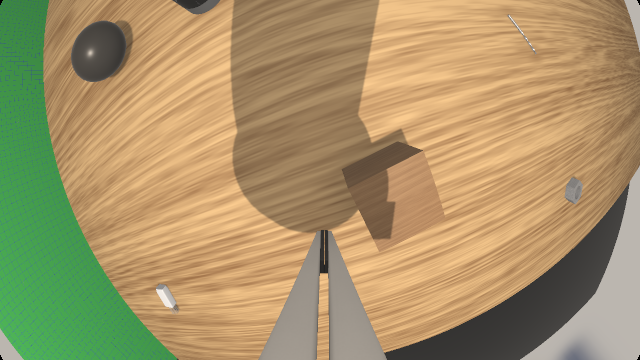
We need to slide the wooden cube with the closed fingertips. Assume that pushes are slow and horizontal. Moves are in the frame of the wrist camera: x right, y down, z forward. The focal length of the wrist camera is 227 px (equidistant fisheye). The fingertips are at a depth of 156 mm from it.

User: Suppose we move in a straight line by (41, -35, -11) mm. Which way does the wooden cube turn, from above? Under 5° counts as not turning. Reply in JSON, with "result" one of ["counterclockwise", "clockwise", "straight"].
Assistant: {"result": "clockwise"}

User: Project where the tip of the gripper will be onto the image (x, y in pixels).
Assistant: (387, 186)

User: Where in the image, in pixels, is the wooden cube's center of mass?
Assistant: (390, 192)

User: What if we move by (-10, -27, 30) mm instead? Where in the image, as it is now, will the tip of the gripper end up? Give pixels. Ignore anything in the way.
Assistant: (311, 194)

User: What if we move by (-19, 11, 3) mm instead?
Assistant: (297, 249)

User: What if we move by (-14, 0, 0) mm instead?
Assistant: (304, 236)

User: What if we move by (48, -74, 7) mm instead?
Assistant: (388, 133)
